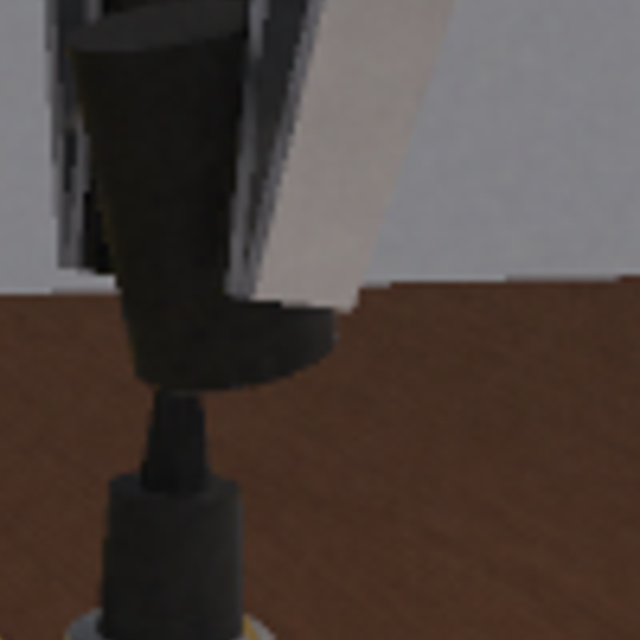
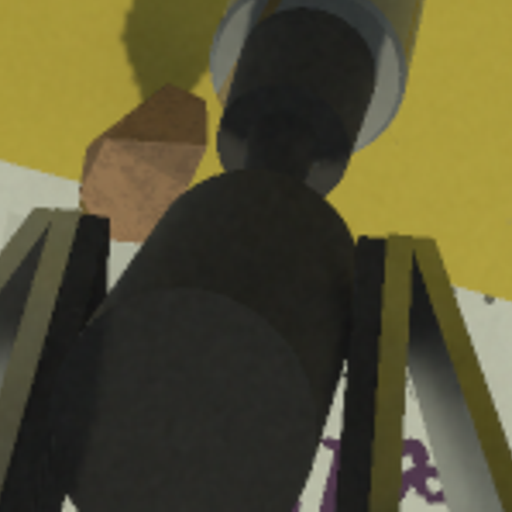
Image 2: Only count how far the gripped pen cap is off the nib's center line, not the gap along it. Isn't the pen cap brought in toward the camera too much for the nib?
No
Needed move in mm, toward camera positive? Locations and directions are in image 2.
6 mm
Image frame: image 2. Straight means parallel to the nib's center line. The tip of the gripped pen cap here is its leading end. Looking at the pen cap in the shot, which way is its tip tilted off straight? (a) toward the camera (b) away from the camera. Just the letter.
b
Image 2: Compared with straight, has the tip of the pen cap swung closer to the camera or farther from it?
farther
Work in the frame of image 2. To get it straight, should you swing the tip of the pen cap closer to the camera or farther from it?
closer
